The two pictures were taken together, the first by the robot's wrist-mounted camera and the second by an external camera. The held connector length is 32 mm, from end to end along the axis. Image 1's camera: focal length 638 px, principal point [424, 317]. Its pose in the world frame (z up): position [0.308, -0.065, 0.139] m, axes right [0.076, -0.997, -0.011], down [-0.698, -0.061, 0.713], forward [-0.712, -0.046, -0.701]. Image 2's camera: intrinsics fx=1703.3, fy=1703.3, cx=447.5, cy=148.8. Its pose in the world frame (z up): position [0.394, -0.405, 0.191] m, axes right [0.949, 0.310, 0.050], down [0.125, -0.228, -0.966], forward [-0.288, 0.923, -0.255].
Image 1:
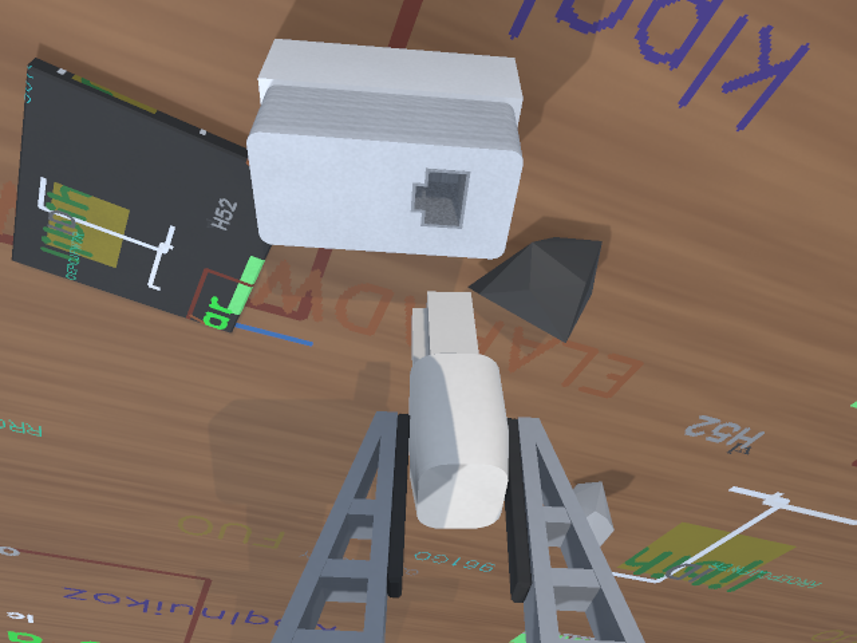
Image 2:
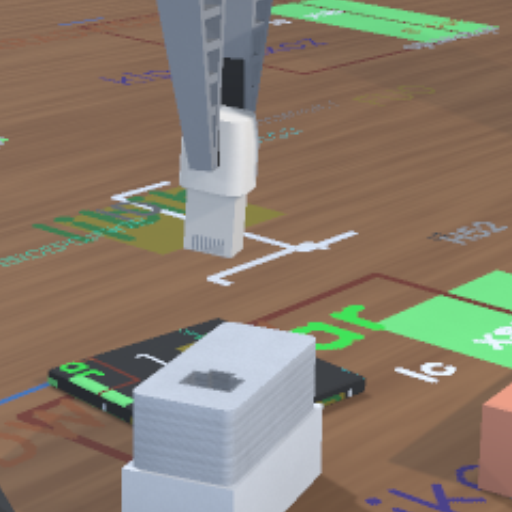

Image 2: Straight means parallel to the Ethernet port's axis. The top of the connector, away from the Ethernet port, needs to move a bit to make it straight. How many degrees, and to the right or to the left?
3° to the left
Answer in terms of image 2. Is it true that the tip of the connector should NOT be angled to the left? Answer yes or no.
yes
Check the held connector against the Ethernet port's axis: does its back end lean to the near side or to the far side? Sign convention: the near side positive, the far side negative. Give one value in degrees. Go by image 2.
+3
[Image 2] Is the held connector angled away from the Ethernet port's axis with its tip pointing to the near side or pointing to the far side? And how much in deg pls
3° to the far side
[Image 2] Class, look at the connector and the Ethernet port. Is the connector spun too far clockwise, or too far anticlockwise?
anticlockwise
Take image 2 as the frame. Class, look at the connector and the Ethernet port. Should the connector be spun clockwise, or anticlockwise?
clockwise
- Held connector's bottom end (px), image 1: [446, 319]
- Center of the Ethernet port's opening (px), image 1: [444, 199]
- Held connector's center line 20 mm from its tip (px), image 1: [454, 418]
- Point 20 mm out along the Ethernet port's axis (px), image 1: [445, 268]
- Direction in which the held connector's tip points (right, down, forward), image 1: [-0.03, -0.66, 0.75]
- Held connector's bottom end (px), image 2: [213, 249]
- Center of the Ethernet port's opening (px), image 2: [211, 381]
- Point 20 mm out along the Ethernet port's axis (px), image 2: [213, 299]
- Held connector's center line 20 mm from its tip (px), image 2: [218, 165]
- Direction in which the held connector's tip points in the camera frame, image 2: [-0.11, 0.95, 0.31]
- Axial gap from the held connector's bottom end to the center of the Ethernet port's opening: 32 mm
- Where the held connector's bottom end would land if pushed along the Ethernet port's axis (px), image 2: [211, 381]
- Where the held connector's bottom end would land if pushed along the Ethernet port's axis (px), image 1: [444, 200]
